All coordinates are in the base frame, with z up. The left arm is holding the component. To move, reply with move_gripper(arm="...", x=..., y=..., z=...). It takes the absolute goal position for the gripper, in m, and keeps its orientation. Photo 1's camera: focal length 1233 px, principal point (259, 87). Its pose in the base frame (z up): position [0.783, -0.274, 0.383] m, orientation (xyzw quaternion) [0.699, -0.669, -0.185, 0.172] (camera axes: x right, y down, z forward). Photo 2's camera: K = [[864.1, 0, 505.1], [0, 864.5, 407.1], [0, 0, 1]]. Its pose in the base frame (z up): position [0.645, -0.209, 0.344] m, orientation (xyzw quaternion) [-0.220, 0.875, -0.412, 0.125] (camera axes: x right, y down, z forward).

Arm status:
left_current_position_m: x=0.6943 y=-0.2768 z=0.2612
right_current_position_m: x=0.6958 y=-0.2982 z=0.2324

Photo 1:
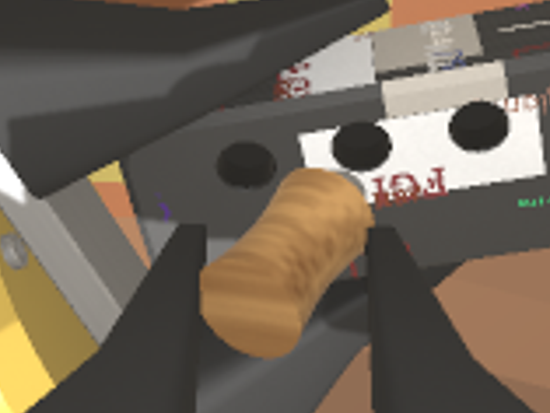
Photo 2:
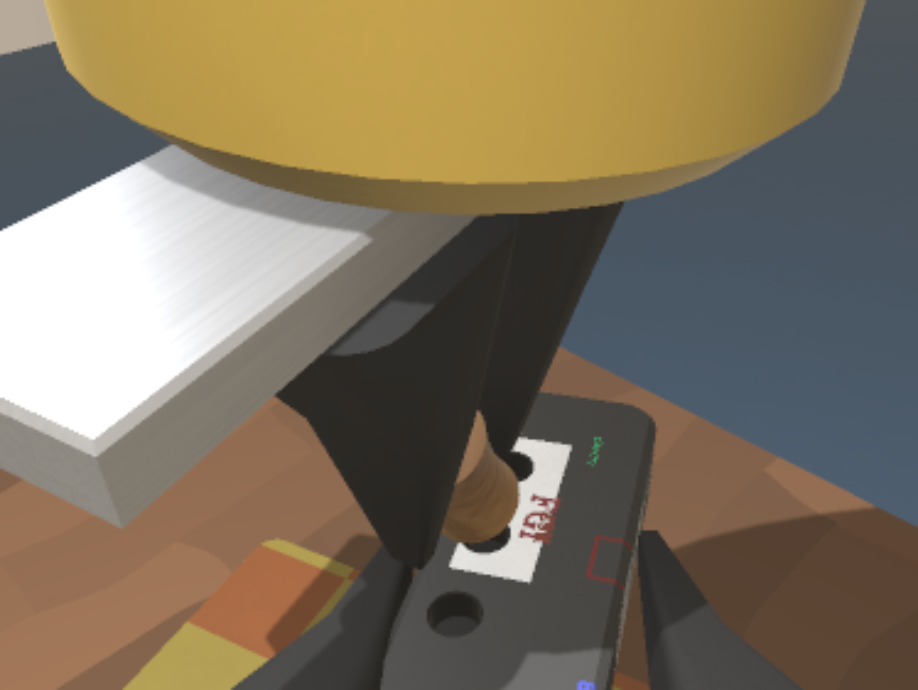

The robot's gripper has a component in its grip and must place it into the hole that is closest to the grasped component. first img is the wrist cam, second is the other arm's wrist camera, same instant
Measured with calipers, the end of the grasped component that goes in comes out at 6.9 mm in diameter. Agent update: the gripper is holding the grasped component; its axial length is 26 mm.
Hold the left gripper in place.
move_gripper(arm="left", x=0.6943, y=-0.2768, z=0.2612)
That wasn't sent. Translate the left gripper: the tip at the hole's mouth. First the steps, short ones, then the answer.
Now at x=0.6943 y=-0.2768 z=0.2612
Move by x=0.0016 y=-0.0026 z=-0.0083
x: 0.6943 + 0.0016 = 0.6959
y: -0.2768 - 0.0026 = -0.2794
z: 0.2612 - 0.0083 = 0.2529
Answer: move_gripper(arm="left", x=0.6959, y=-0.2794, z=0.2529)
